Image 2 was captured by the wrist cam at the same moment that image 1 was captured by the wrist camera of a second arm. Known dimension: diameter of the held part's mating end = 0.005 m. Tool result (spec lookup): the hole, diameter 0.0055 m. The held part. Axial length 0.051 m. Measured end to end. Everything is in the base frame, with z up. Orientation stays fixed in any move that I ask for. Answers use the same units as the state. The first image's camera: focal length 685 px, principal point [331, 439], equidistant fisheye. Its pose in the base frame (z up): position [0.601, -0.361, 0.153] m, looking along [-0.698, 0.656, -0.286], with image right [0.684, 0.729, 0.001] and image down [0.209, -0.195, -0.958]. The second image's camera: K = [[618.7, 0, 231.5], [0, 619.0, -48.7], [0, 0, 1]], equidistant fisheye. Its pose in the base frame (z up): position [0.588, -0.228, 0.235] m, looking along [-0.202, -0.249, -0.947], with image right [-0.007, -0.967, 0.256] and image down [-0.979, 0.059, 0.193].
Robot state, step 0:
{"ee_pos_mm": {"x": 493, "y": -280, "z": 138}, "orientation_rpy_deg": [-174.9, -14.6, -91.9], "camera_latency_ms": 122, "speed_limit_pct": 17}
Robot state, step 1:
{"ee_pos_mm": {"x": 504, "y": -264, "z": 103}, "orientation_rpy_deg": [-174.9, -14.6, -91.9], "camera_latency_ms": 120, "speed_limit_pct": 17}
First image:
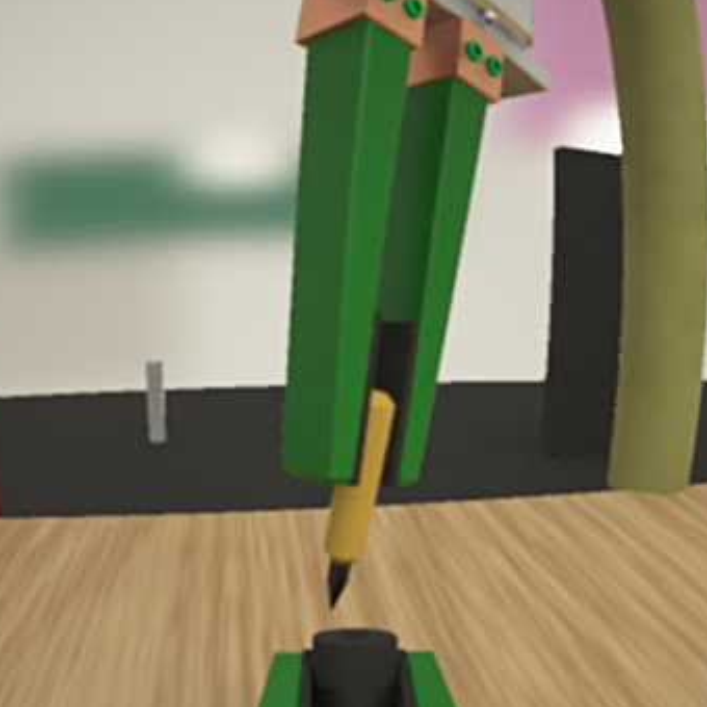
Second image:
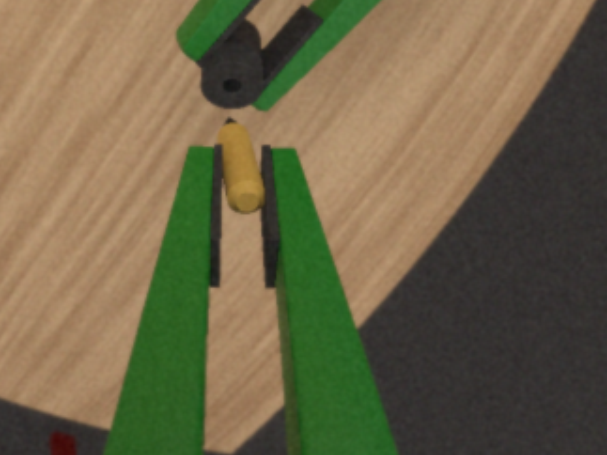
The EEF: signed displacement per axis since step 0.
{"x": 11, "y": 16, "z": -35}
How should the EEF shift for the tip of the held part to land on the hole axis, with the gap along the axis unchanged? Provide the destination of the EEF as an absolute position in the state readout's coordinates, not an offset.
{"x": 512, "y": -264, "z": 105}
